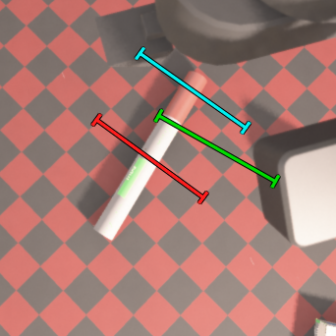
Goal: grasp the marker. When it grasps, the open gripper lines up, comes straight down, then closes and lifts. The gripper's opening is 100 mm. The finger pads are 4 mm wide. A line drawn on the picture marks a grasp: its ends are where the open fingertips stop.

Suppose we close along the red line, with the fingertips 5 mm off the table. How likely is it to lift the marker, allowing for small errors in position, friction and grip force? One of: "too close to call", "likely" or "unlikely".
likely
